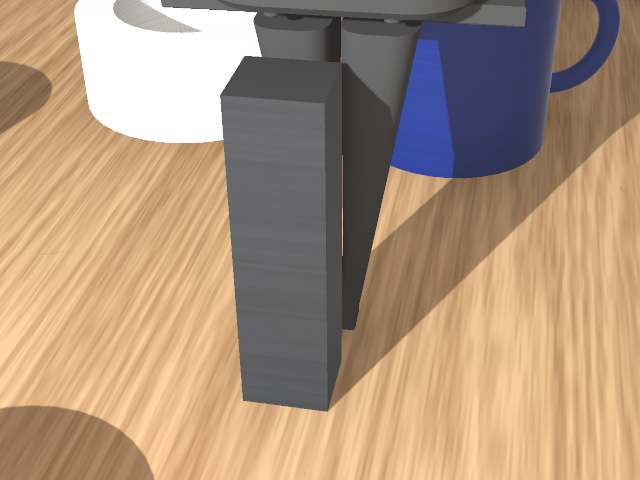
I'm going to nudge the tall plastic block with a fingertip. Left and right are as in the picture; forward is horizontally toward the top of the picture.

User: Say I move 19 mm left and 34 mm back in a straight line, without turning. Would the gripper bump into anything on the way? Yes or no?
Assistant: Yes
